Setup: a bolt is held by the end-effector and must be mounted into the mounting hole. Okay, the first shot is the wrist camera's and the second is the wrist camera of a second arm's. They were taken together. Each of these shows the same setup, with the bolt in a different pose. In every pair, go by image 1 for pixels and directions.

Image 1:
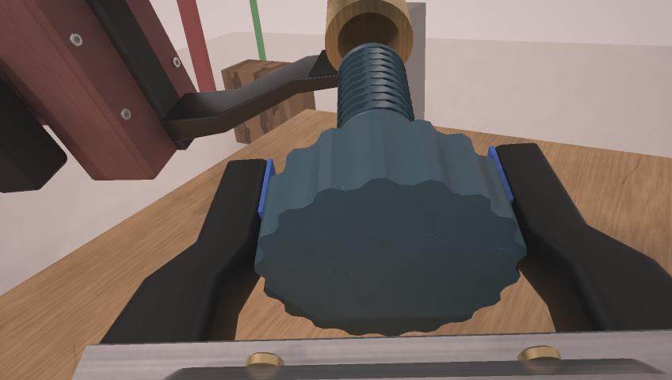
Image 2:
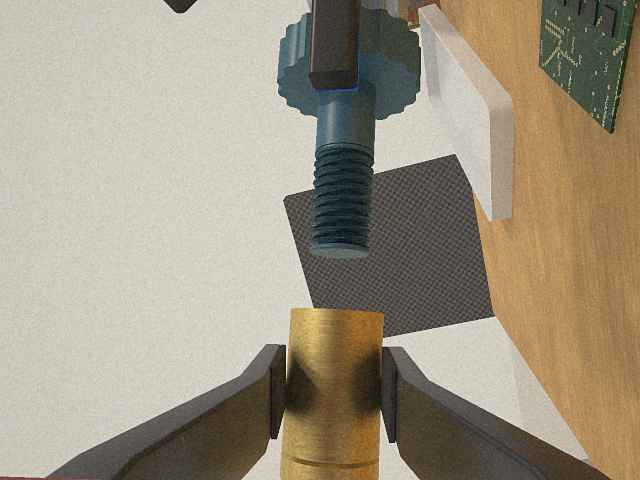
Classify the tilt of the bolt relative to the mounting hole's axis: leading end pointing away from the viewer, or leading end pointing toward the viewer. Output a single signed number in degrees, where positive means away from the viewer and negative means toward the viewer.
0
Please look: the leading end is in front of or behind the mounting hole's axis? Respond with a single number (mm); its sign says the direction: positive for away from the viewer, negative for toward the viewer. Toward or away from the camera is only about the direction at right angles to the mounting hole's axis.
0

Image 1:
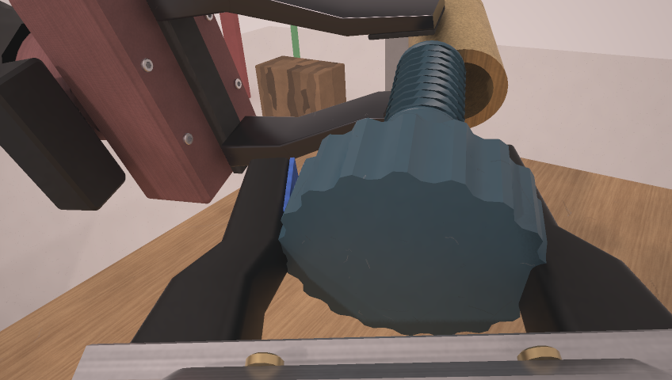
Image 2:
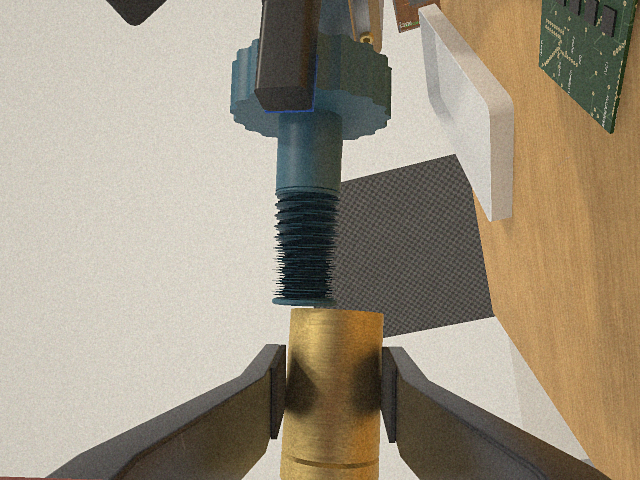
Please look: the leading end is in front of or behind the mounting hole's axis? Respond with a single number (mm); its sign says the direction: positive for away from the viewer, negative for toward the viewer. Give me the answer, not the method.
-10

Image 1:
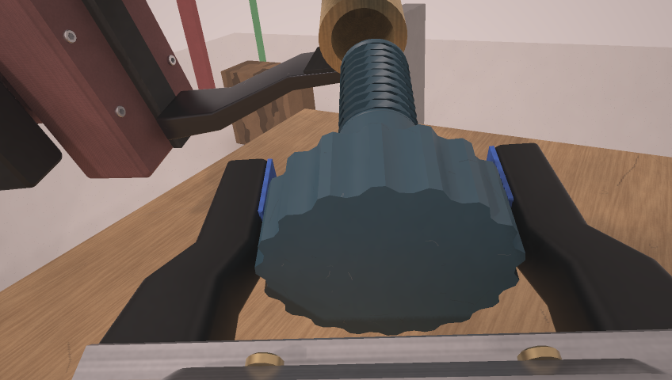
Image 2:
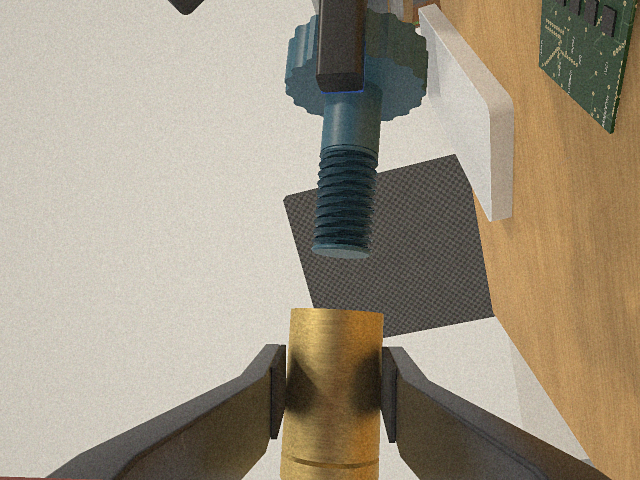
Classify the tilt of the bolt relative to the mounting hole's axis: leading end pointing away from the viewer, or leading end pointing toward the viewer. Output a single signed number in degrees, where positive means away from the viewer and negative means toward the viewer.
-2

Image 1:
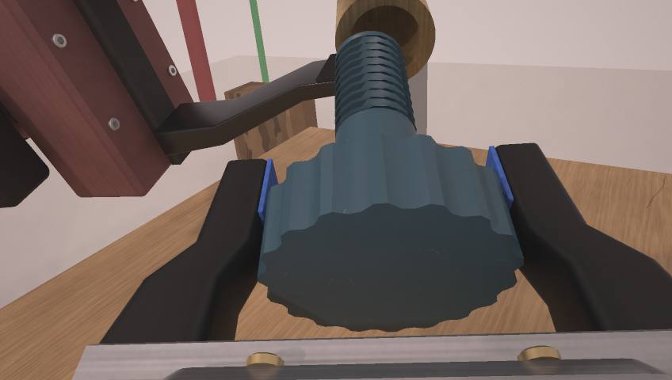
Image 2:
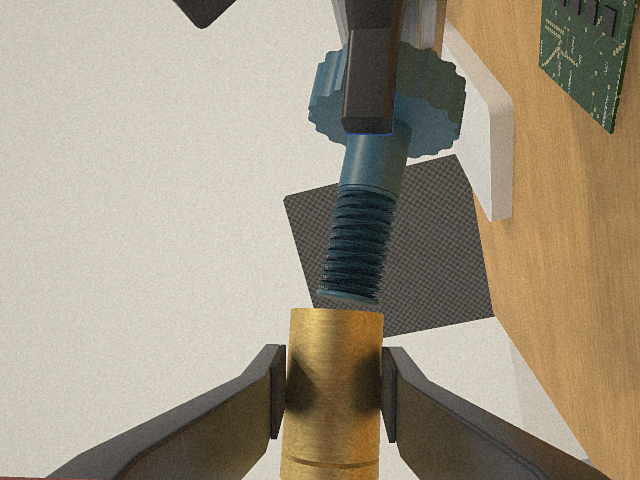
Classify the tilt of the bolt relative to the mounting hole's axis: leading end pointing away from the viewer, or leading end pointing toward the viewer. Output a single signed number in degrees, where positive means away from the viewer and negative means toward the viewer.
-9
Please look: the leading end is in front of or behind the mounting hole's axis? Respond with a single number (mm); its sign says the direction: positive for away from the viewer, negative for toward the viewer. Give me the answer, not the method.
3

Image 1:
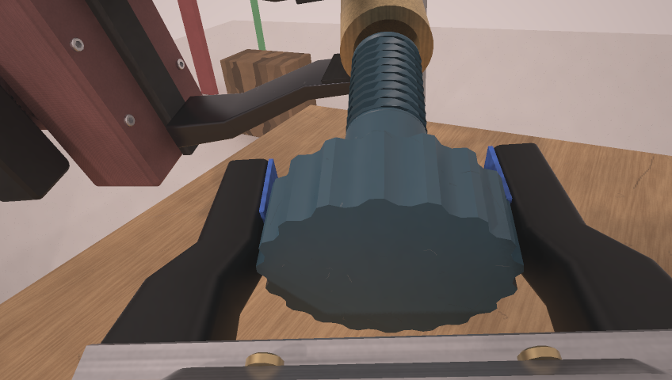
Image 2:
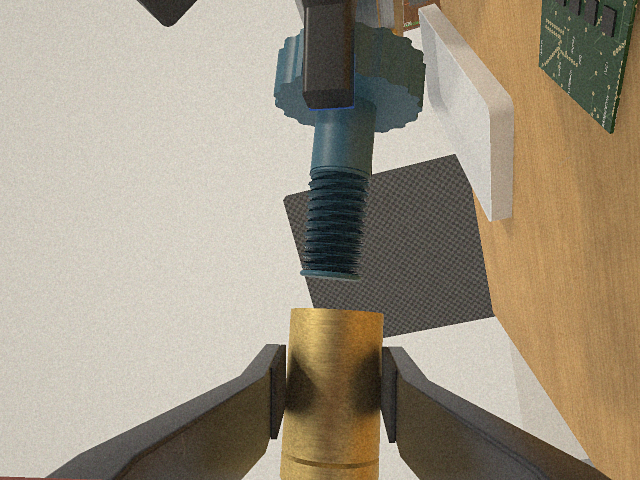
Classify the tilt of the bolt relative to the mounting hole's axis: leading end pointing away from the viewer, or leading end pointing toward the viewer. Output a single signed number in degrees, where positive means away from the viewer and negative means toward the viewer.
-3
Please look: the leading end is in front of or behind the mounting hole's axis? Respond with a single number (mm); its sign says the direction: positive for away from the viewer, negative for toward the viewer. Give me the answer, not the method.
-3

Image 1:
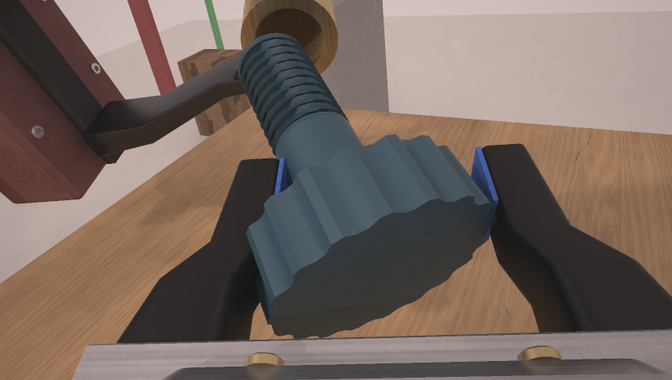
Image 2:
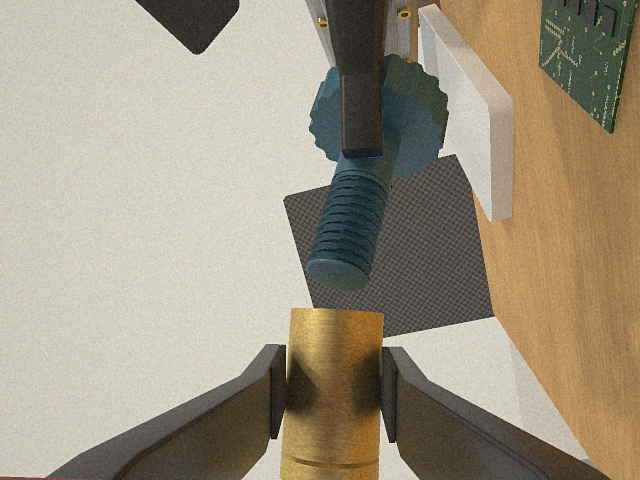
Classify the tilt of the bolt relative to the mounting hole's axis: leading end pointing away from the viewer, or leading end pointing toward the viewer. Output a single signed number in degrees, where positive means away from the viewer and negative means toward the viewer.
-5
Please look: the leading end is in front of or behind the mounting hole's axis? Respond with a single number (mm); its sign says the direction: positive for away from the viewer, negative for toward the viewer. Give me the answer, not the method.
1
